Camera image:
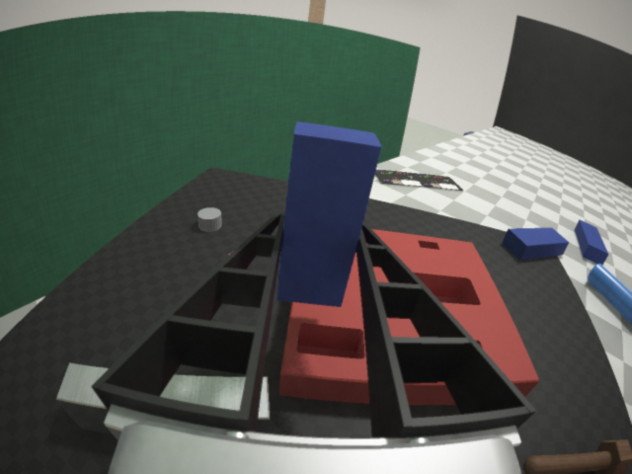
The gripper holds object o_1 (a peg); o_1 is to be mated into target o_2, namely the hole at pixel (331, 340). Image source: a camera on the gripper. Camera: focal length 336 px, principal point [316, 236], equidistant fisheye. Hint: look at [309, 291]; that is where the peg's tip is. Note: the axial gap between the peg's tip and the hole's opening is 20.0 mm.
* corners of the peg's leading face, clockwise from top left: [279, 275], [340, 282], [341, 307], [276, 300]
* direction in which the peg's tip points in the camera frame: [-0.14, 0.82, 0.55]
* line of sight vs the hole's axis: 40.4 degrees
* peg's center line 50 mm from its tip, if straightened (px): [321, 199]
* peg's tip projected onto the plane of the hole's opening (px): [306, 318]
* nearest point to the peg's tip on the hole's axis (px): [337, 313]
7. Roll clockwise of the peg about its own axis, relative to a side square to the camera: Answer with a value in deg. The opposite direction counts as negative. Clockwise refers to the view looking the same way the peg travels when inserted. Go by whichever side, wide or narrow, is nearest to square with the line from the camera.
-5.3
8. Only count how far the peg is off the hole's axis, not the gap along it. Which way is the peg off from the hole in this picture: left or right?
left
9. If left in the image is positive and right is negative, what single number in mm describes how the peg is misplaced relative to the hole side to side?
+14.8 mm
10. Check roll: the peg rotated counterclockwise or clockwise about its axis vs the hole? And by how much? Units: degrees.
counterclockwise, 2.9 degrees
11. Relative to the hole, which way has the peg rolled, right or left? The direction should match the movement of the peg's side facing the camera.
right
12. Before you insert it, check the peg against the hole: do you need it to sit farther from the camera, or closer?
Closer
